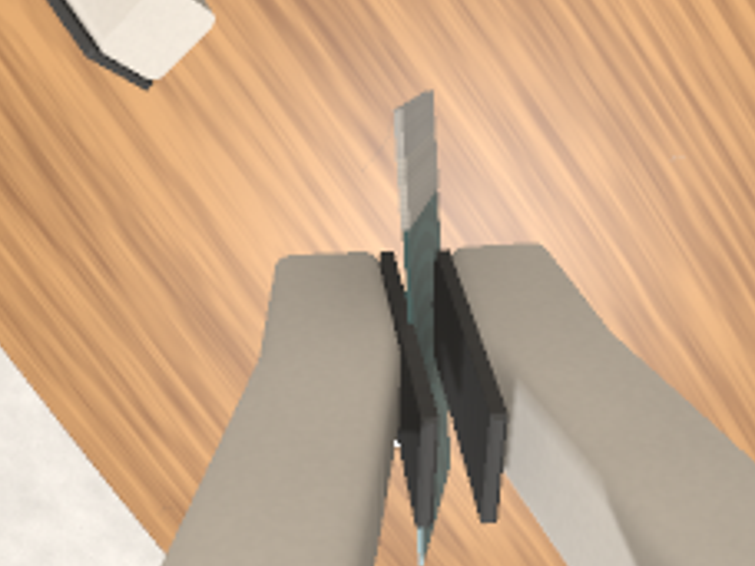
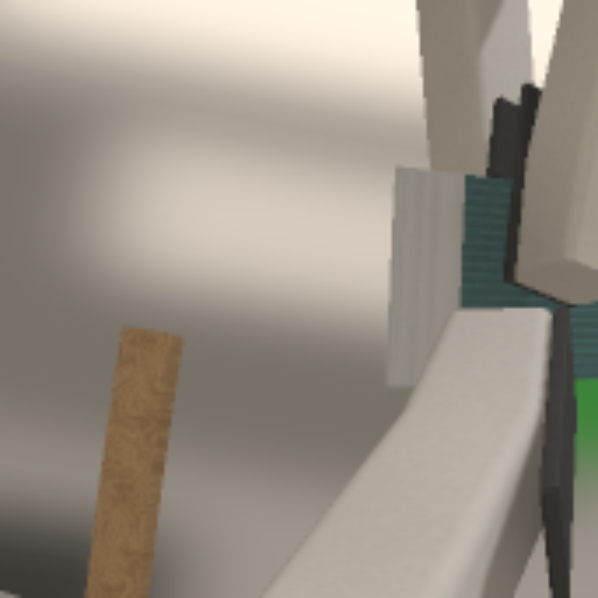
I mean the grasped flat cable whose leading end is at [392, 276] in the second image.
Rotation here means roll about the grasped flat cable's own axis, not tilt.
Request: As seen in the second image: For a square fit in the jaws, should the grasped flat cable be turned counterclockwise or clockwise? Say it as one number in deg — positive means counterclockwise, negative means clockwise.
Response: 15.5
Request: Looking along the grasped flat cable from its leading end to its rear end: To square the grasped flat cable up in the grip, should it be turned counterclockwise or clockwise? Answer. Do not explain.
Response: counterclockwise
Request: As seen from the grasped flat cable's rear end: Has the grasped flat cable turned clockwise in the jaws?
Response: no
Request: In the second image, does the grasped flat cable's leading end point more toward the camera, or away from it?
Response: toward
